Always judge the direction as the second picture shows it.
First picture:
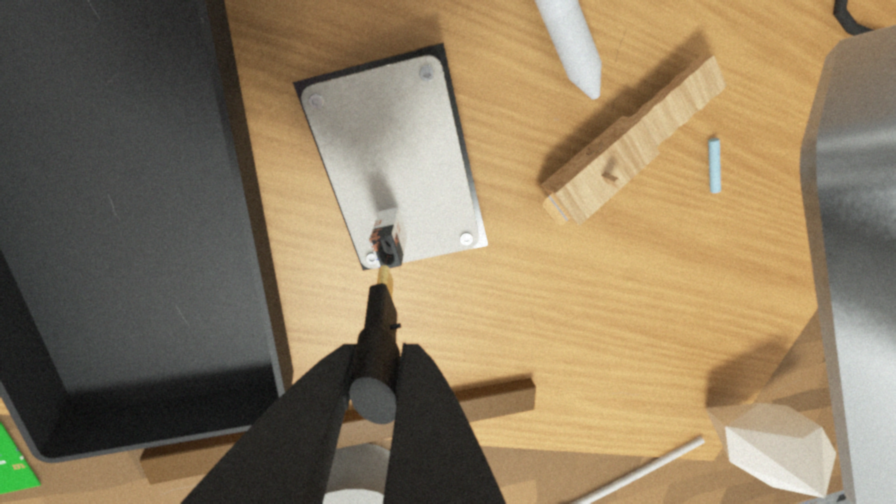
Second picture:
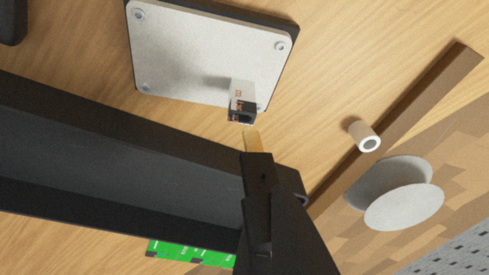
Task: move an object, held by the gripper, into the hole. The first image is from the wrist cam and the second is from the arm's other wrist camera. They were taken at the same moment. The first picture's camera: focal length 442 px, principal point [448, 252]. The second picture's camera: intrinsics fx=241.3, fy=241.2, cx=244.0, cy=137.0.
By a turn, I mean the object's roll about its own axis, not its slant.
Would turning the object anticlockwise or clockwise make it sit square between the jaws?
Clockwise

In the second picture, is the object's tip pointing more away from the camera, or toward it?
Away

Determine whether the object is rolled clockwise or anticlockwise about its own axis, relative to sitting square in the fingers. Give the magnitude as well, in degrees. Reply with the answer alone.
Anticlockwise, 12 deg
